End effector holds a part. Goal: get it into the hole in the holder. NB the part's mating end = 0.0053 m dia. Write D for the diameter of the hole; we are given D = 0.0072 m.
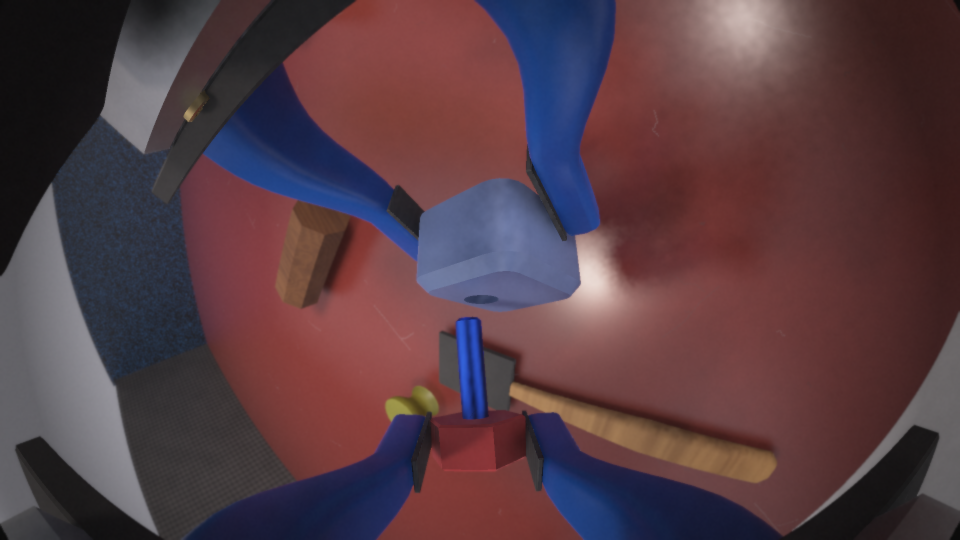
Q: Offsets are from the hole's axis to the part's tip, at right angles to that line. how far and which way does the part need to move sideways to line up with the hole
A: 2.8 mm right
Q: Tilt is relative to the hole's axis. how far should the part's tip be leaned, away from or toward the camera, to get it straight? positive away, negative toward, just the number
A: +4°
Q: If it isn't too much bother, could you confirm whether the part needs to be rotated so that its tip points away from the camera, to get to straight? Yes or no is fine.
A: Yes
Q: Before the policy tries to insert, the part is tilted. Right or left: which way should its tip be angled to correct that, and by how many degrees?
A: Right, 4 degrees
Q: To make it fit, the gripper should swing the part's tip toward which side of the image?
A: Right
